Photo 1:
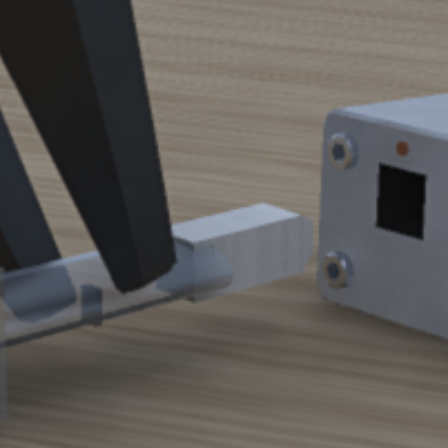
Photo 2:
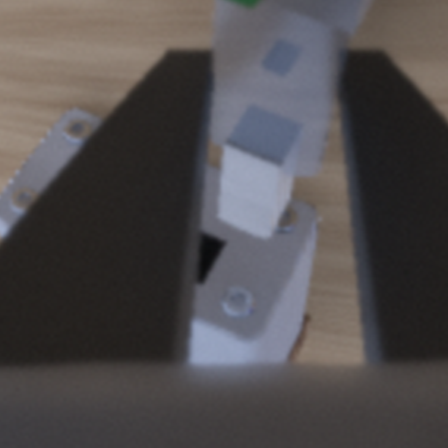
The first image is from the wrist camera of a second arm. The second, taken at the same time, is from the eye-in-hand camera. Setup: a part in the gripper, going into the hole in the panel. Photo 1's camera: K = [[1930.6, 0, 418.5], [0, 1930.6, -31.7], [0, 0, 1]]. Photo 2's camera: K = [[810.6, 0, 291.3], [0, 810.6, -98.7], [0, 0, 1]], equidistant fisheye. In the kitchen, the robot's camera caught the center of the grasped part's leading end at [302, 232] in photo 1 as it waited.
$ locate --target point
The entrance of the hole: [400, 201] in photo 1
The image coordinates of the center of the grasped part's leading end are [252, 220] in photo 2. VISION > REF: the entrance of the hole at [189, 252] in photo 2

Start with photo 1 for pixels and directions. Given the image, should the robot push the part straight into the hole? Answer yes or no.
No. Swing the part's back end 3° toward the top of the picture and 3° nearer to the camera, pivoting on its tip. Move the part 1.6 mm toward the top of the picture and 9.8 mm nearer to the camera. Then push it straight in.

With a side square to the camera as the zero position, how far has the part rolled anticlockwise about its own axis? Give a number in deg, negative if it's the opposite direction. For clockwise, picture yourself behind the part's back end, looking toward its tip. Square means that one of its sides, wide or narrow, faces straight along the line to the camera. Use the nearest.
-22

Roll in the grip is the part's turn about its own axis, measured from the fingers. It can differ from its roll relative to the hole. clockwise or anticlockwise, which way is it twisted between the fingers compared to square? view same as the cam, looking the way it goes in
clockwise

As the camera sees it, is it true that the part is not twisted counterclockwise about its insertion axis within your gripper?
Yes
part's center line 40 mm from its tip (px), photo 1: [52, 297]
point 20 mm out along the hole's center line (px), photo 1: [292, 222]
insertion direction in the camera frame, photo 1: [0.69, -0.05, 0.72]
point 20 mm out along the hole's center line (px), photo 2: [183, 187]
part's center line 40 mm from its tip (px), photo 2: [278, 36]
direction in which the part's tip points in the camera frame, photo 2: [-0.11, 0.81, 0.57]
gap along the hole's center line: 9.8 mm
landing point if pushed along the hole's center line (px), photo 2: [251, 250]
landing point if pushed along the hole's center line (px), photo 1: [354, 222]

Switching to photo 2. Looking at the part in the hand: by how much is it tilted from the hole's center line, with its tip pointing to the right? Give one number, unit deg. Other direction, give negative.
-3

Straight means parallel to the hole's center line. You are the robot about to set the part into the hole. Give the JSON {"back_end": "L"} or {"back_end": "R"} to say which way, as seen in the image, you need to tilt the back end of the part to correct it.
{"back_end": "L"}
